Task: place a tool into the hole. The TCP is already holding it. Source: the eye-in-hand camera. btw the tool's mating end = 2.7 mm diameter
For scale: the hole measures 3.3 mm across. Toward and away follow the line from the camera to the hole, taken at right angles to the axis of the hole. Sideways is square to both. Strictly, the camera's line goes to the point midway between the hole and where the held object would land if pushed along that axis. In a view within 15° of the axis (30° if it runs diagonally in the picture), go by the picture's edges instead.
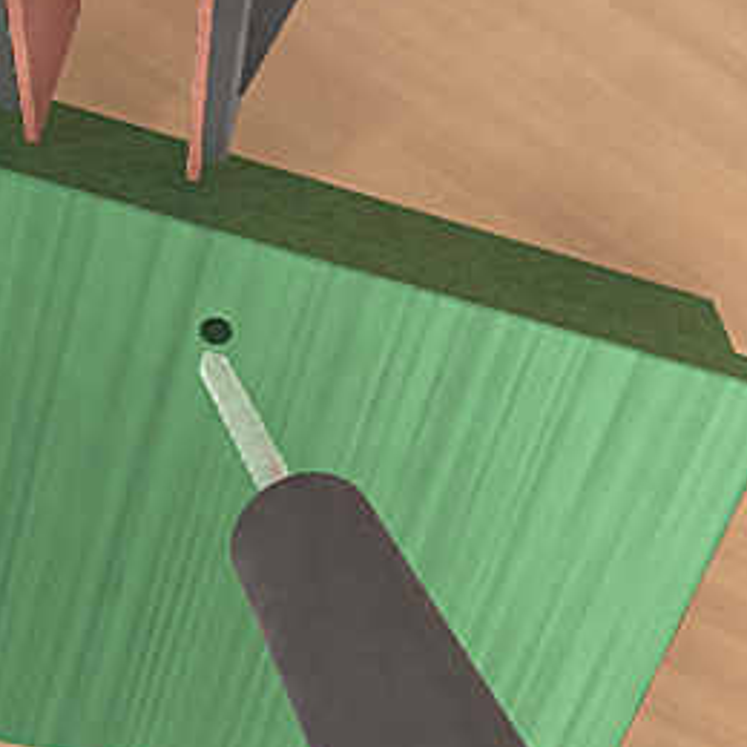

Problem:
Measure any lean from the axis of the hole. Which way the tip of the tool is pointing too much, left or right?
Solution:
It points too much to the left.
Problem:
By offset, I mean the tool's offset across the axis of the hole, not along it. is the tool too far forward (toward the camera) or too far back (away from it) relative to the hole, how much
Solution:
too far forward, 1.0 mm
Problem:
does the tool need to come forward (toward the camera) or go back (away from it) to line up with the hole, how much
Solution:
back, 1.0 mm
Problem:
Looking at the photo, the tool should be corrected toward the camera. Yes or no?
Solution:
No
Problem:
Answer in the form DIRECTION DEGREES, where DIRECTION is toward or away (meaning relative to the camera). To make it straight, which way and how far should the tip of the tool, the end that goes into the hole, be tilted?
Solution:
toward 12
